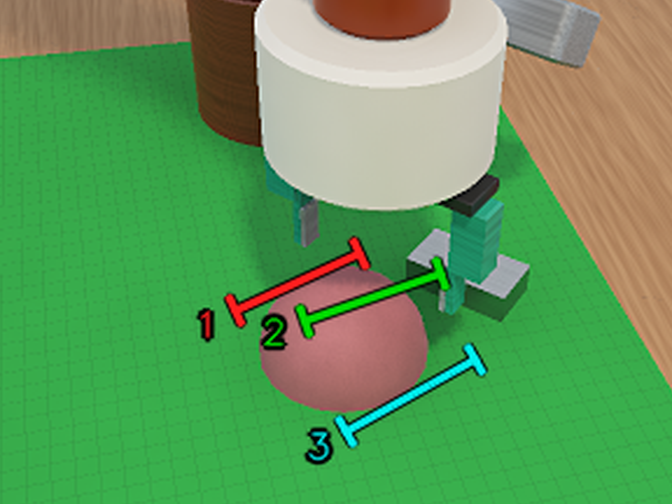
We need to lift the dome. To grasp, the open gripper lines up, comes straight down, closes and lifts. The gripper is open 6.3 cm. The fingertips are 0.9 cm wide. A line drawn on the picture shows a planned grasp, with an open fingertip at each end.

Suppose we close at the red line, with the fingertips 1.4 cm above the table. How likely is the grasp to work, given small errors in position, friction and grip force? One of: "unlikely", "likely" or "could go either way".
unlikely
